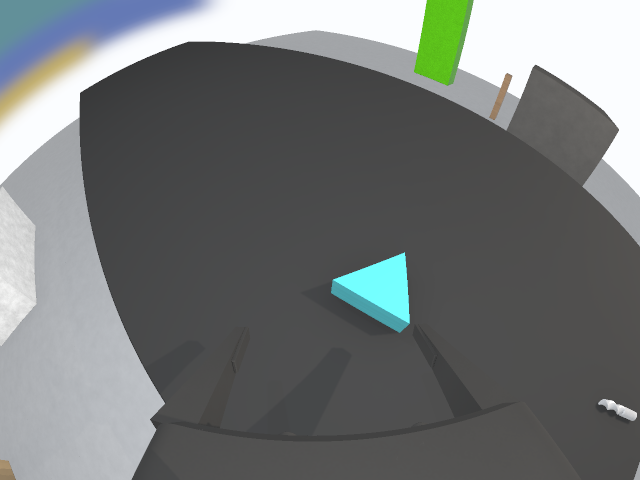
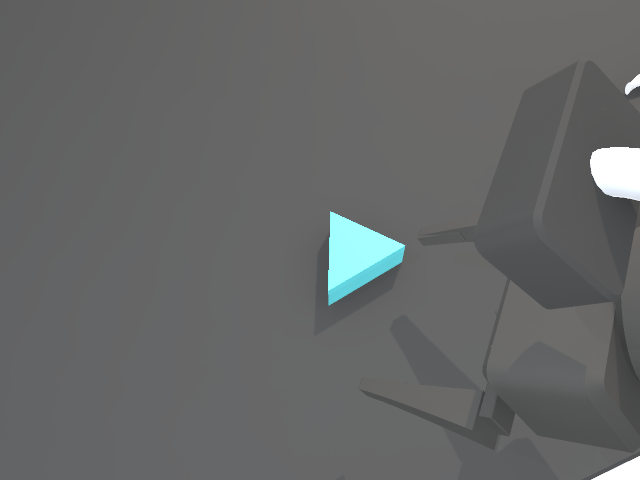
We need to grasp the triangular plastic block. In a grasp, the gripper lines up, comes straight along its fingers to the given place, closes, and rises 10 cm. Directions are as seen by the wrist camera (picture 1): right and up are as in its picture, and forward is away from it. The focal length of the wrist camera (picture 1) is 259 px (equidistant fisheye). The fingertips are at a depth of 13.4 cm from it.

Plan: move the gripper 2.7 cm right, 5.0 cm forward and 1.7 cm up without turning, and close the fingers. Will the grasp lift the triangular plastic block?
Yes.

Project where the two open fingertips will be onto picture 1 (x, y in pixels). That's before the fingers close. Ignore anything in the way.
[303, 287] and [424, 284]
